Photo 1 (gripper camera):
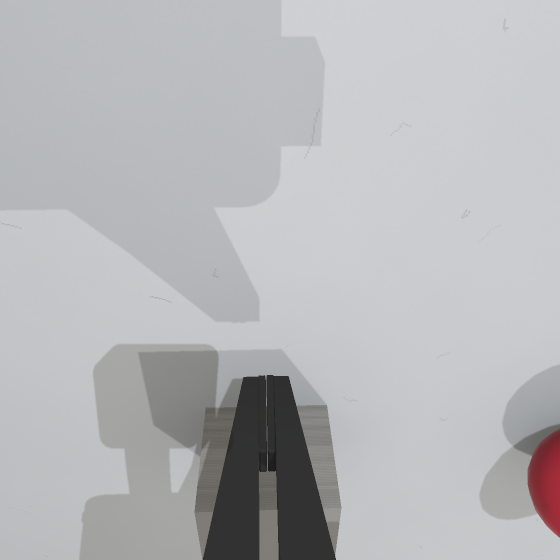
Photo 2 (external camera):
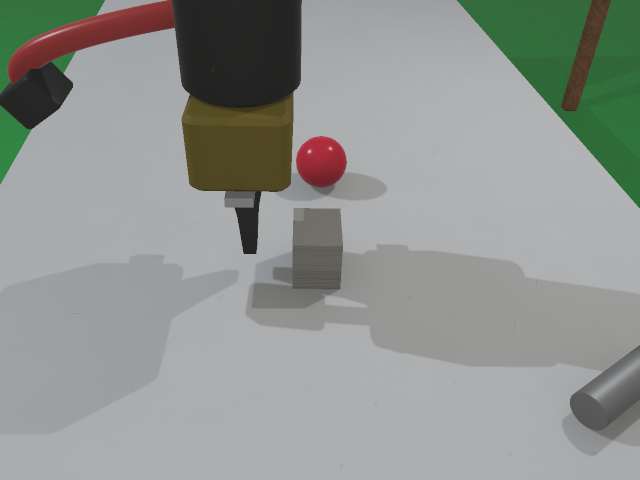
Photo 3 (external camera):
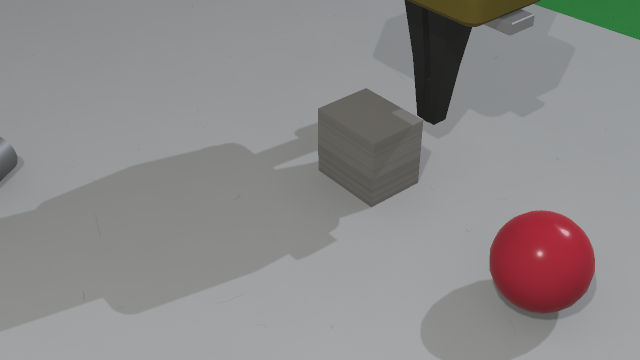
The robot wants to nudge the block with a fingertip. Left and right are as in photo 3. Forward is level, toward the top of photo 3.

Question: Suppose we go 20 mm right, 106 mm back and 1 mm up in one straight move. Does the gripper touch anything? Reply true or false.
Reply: true
